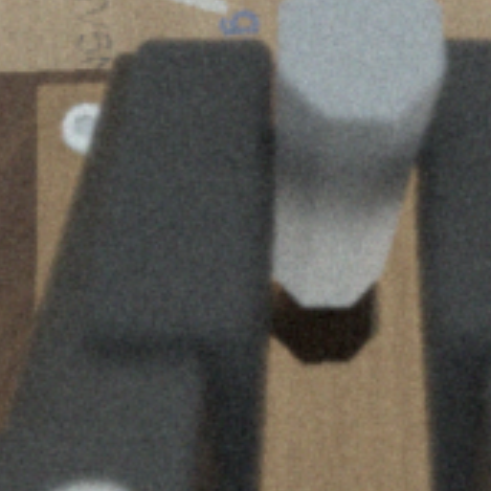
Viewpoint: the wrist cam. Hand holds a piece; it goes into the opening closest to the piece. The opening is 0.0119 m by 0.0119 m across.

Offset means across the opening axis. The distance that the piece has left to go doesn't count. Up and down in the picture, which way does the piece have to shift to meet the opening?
Up

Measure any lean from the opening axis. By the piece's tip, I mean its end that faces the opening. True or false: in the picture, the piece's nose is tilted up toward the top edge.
True

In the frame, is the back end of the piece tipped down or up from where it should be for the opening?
down

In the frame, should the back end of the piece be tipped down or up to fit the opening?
up
